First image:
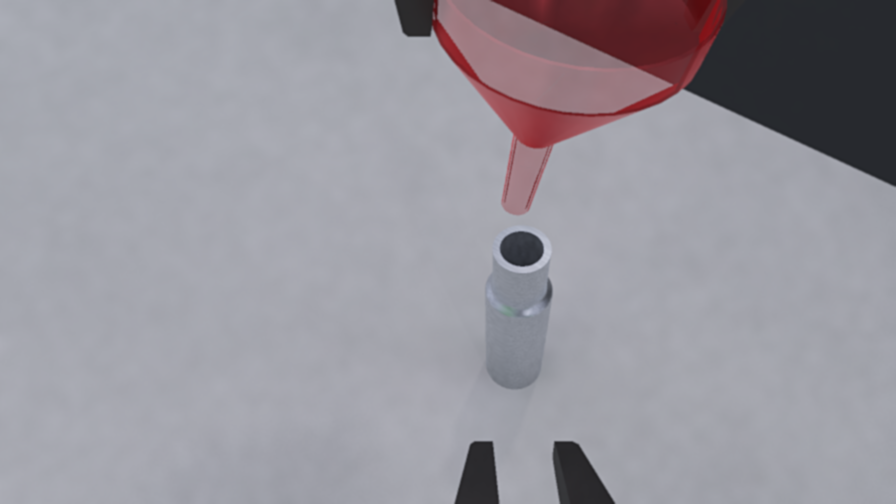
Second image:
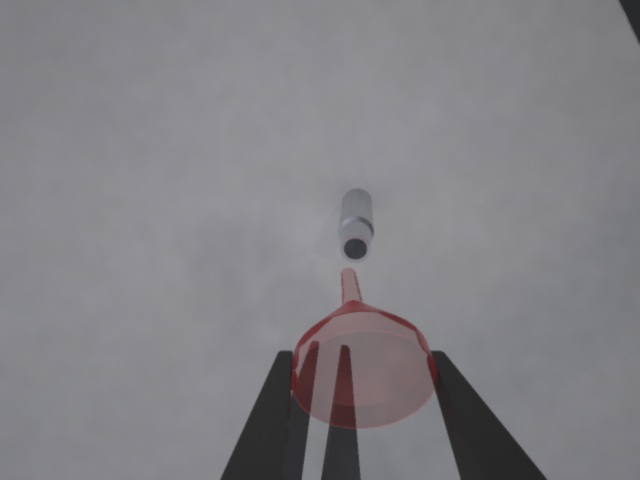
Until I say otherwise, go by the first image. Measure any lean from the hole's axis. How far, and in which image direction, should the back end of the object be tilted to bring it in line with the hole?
8° to the left
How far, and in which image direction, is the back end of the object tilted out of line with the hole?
8° to the right
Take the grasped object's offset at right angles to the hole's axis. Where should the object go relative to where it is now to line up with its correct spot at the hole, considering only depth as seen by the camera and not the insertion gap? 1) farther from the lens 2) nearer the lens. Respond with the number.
1
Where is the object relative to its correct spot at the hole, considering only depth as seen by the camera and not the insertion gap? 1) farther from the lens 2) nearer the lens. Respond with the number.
2
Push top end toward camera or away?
away
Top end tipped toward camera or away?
toward
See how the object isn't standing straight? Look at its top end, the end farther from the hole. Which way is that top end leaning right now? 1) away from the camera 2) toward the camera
2
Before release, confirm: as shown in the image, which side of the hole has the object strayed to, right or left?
Left
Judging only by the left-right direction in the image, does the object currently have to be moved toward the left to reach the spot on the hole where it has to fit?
No
